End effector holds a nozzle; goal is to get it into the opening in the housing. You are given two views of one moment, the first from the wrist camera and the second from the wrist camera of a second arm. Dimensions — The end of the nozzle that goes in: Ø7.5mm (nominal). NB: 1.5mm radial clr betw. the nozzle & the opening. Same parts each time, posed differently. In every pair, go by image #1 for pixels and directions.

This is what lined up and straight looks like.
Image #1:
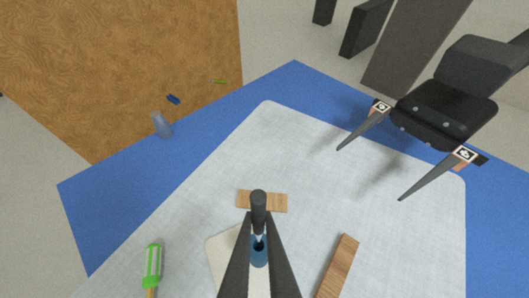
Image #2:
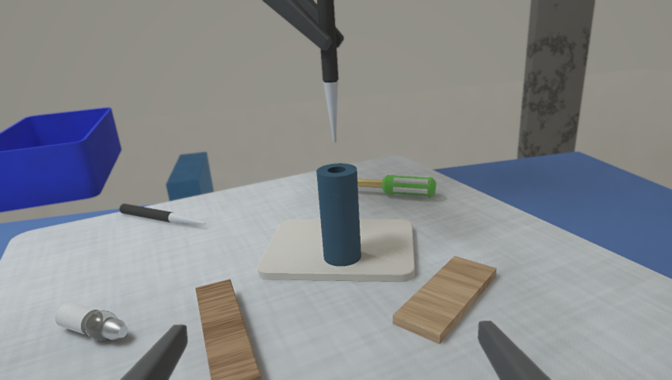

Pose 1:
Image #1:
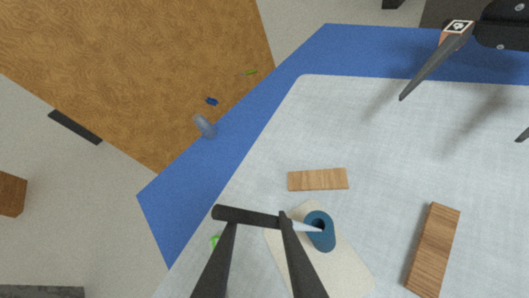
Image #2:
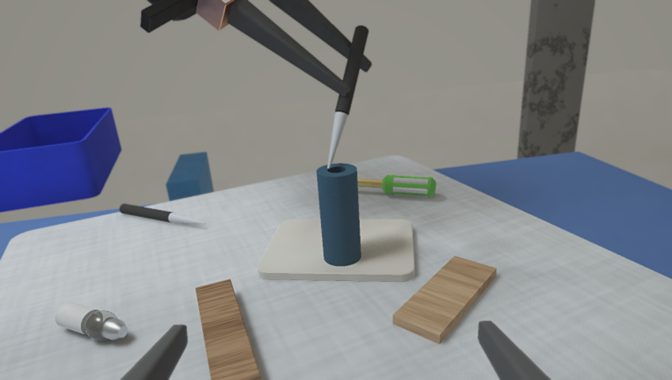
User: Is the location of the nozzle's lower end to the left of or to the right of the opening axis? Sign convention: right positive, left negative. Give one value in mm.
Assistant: +2

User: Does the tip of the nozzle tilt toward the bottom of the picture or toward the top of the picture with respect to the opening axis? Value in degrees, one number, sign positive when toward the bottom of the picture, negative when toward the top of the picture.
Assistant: -2

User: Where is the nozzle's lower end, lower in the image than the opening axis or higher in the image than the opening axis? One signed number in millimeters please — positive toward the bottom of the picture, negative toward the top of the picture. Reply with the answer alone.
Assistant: +4

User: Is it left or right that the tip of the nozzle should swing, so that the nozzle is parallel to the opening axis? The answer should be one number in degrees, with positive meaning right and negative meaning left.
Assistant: -35
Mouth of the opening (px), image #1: (318, 224)
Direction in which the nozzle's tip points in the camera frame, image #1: [0.81, 0.31, 0.50]

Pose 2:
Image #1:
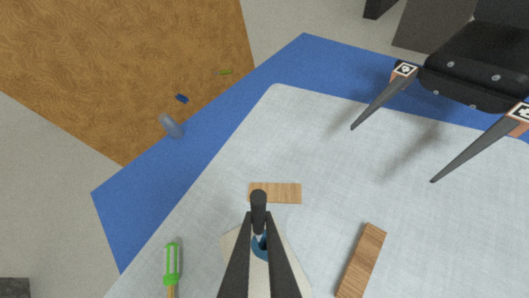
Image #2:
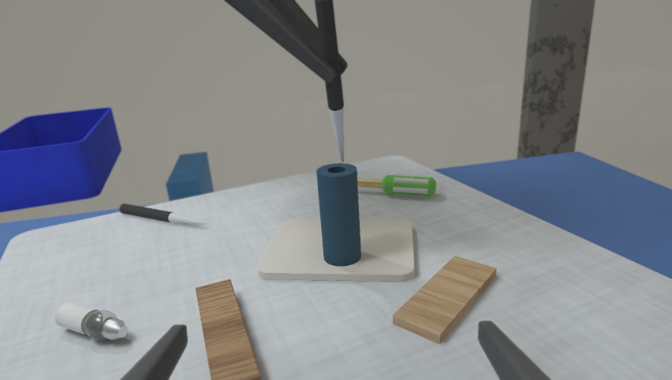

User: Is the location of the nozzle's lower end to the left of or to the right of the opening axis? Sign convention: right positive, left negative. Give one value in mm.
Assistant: -4

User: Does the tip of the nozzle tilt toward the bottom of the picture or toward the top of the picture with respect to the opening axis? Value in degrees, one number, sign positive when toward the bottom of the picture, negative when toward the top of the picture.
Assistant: +4

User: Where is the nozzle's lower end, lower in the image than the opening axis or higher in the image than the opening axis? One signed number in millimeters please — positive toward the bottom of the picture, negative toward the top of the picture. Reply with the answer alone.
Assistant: -2

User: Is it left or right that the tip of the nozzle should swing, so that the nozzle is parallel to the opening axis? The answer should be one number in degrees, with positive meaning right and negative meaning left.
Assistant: +11
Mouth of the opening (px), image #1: (264, 243)
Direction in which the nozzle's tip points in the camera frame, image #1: [0.00, 0.60, 0.80]
